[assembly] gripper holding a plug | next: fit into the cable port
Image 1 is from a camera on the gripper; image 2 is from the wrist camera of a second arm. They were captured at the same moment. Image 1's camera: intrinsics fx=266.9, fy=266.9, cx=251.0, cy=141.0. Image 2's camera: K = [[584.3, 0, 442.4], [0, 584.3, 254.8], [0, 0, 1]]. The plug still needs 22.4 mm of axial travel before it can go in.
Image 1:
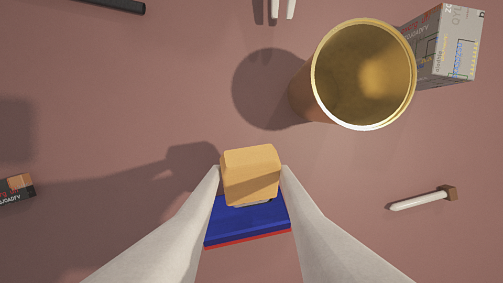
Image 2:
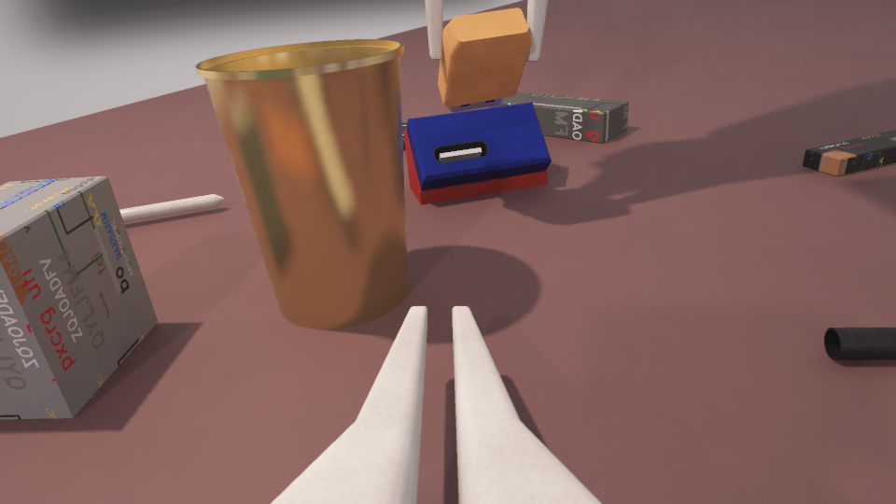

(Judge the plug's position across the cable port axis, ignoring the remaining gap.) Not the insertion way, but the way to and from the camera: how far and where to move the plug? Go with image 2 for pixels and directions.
13 mm closer to the camera
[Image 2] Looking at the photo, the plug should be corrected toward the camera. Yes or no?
Yes
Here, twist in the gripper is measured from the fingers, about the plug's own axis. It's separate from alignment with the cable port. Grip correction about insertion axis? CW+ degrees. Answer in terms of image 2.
+12°
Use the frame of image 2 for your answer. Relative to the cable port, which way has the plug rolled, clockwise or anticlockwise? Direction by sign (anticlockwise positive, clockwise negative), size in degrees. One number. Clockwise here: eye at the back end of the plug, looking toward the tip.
0
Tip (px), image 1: (250, 199)
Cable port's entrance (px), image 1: (255, 199)
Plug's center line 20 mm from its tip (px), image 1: (250, 183)
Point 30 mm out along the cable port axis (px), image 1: (254, 177)
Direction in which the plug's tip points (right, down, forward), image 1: [0.00, 0.65, 0.76]
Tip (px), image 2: (474, 101)
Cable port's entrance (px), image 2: (461, 151)
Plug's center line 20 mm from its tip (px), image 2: (480, 72)
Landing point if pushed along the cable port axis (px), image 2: (466, 129)
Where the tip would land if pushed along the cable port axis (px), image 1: (252, 215)
